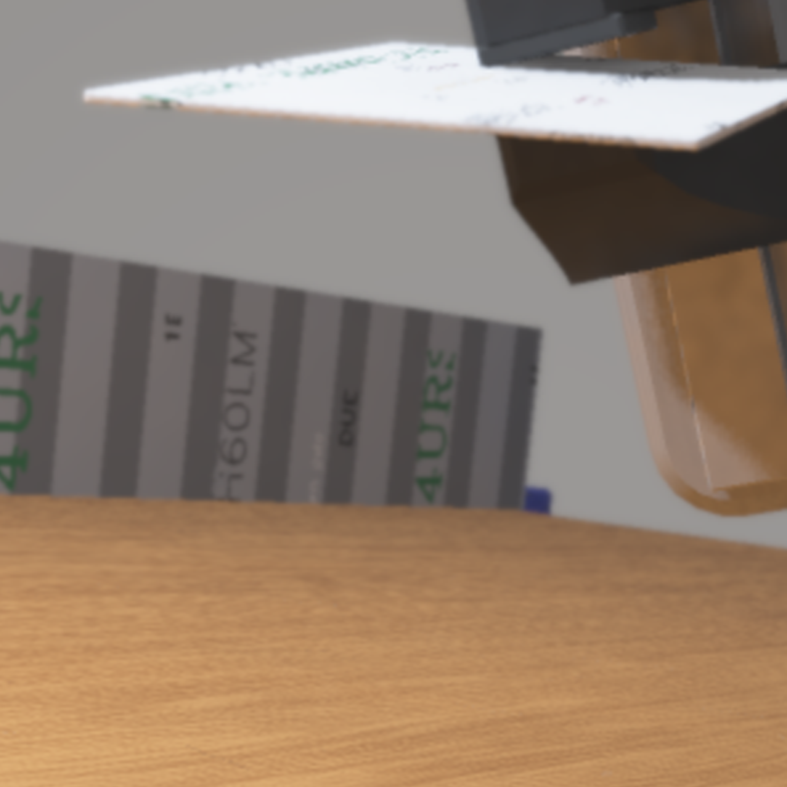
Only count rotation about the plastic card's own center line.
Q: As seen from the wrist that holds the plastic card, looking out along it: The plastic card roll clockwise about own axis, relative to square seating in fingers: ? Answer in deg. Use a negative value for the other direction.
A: -16

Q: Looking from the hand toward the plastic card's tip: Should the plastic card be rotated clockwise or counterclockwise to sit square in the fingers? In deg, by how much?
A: clockwise, 16°

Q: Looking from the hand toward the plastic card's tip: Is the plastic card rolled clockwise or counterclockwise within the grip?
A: counterclockwise

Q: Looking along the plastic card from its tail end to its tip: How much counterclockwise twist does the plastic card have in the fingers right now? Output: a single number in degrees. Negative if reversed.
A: 16
